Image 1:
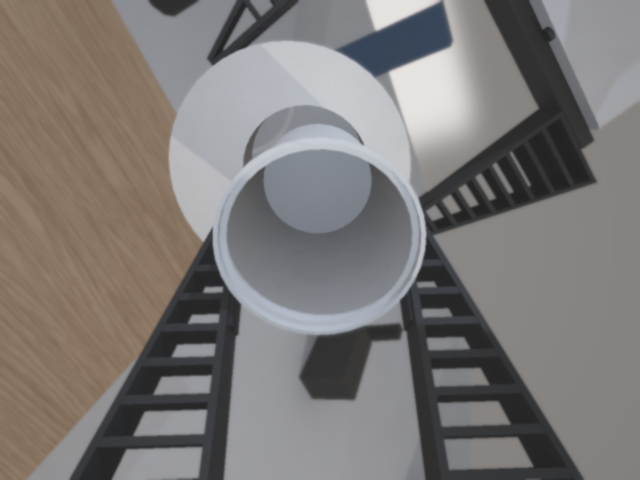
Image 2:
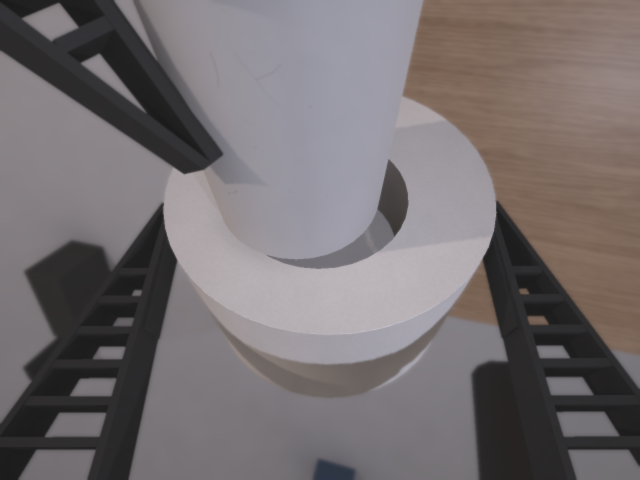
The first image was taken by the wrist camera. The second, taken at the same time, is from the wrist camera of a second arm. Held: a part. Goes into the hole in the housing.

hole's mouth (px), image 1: [306, 171]
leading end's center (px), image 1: [317, 182]
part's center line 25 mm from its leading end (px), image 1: [318, 202]
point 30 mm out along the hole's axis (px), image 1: [304, 195]
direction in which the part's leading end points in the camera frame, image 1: [-0.03, -0.37, 0.93]
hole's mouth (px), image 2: [320, 193]
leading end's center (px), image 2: [299, 191]
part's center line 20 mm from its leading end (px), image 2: [294, 128]
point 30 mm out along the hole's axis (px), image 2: [317, 91]
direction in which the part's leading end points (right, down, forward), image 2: [0.00, 0.56, 0.83]
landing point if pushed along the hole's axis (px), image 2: [300, 196]
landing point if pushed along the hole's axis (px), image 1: [317, 180]

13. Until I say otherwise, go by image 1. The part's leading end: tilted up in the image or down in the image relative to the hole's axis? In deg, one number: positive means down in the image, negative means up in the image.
+1

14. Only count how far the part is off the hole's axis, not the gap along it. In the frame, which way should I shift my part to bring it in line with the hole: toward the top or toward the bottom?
top

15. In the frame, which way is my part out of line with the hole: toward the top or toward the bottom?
bottom
